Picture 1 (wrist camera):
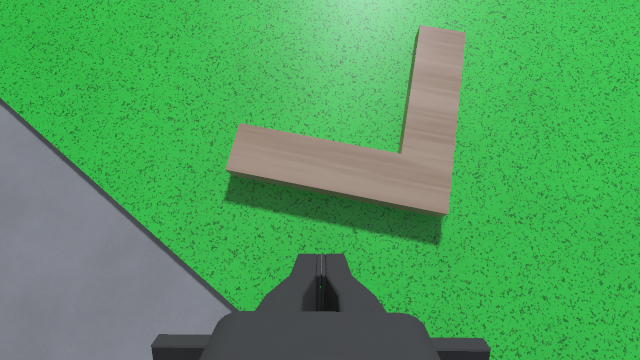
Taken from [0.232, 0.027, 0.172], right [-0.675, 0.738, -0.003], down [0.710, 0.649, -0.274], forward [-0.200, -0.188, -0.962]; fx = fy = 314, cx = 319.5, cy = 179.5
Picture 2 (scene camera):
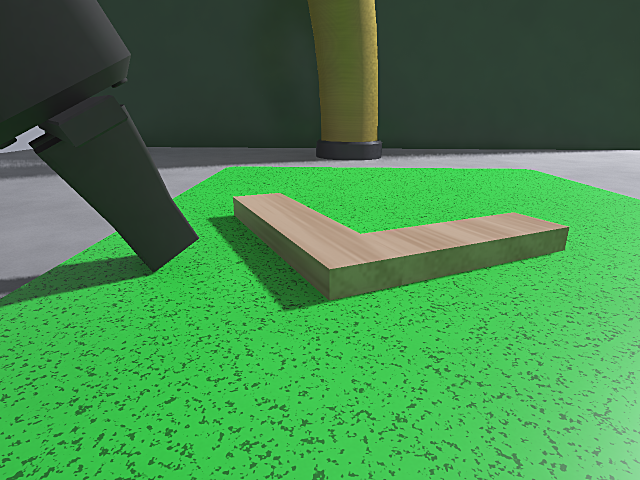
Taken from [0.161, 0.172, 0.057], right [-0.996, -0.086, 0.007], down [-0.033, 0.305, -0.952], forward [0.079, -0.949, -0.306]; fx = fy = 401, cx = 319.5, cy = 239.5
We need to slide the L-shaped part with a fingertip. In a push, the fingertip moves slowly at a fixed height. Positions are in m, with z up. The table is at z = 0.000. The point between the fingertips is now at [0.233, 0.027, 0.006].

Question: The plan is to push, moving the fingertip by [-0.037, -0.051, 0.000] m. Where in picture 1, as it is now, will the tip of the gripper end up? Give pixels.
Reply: [297, 157]

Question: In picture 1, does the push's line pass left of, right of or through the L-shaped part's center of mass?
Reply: Left of it

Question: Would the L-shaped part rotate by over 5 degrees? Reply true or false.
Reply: true
